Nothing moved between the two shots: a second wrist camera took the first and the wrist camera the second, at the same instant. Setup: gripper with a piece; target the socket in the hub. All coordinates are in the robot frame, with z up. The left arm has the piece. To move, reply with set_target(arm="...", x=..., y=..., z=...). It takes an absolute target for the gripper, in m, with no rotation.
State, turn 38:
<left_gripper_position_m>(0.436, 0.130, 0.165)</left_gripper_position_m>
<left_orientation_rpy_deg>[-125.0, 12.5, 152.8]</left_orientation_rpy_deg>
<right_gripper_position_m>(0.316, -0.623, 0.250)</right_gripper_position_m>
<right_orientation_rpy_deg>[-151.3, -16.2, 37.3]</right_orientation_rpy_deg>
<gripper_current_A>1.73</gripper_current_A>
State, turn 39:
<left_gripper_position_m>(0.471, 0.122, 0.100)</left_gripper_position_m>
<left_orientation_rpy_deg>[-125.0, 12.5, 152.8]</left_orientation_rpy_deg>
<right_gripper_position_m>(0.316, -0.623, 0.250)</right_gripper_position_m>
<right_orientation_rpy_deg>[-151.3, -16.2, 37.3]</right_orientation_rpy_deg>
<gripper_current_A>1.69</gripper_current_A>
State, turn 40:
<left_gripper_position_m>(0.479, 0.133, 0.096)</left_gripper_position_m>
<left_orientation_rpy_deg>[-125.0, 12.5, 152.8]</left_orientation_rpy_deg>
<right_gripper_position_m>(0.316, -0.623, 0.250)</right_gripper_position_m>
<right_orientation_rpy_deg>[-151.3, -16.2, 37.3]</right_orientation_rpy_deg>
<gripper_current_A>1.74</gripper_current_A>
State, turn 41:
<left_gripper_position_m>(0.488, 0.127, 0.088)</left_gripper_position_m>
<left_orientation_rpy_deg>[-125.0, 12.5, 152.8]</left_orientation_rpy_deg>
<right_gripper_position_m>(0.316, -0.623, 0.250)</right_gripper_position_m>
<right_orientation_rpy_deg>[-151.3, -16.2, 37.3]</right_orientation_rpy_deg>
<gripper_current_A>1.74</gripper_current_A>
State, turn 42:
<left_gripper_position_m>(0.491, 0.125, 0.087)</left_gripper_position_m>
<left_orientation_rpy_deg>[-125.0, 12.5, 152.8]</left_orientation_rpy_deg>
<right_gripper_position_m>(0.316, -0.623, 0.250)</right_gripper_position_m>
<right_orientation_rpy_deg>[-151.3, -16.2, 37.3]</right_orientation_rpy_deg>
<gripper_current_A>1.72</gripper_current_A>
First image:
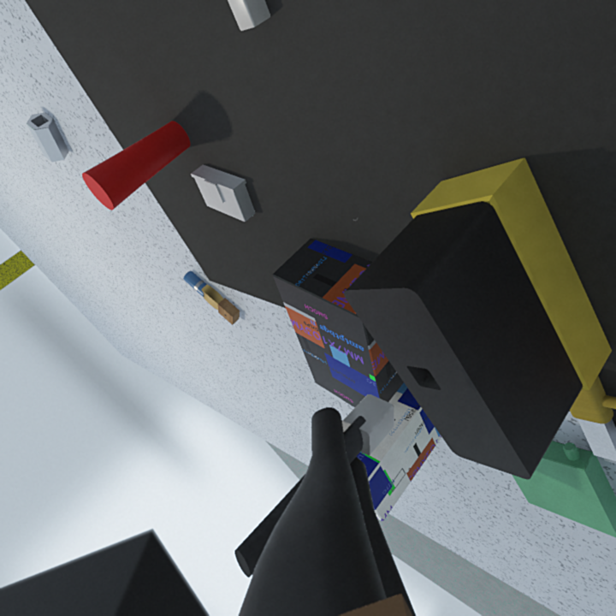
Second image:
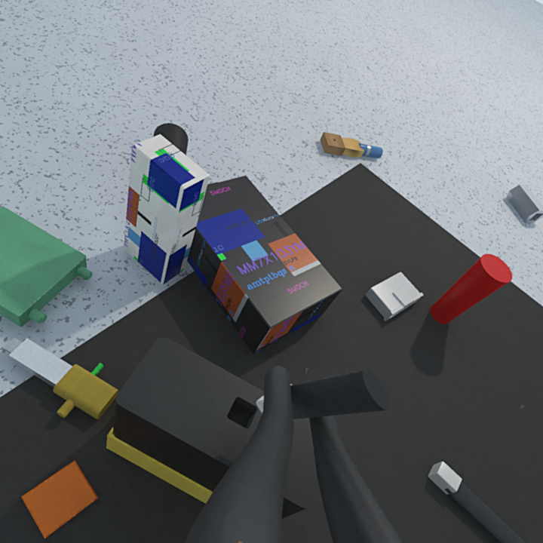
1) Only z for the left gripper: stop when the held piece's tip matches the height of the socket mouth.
set_target(arm="left", x=0.491, y=0.125, z=0.070)

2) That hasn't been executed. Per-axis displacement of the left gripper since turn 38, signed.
(0.055, -0.005, -0.078)
